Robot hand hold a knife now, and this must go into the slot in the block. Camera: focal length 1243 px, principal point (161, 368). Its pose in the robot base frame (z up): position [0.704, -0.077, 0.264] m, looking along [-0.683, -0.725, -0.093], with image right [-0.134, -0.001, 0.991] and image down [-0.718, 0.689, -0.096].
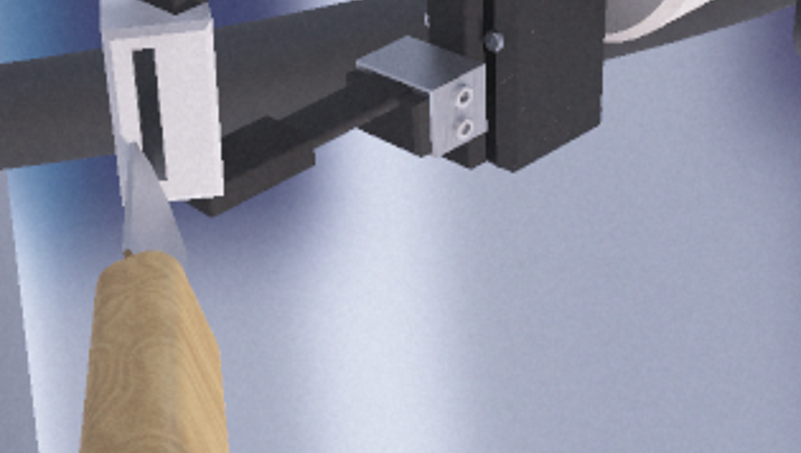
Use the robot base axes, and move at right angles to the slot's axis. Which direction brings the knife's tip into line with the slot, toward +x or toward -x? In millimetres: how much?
+x, 12 mm
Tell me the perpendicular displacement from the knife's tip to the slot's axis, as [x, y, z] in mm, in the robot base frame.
[11.6, -1.7, 0.2]
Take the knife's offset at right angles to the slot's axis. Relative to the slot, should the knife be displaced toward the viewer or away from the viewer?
Toward the viewer
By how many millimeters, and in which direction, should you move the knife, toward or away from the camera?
12 mm toward the camera
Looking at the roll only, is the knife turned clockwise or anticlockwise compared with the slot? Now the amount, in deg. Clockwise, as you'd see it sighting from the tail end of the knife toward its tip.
anticlockwise, 18 deg
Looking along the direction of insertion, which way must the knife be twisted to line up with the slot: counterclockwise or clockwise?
clockwise
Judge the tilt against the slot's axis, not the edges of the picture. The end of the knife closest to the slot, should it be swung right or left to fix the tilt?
It should be swung left.
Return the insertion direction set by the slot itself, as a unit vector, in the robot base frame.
[-0.14, -0.99, -0.07]
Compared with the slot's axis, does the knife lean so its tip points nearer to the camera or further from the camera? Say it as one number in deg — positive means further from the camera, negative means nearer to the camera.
+6
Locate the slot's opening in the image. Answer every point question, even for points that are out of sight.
(149, 117)
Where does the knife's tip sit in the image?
(158, 183)
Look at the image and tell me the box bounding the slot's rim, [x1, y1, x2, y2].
[131, 47, 167, 182]
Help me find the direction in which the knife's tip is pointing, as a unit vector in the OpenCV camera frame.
[0.00, -0.49, 0.87]
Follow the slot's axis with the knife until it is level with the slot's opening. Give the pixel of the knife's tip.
(157, 172)
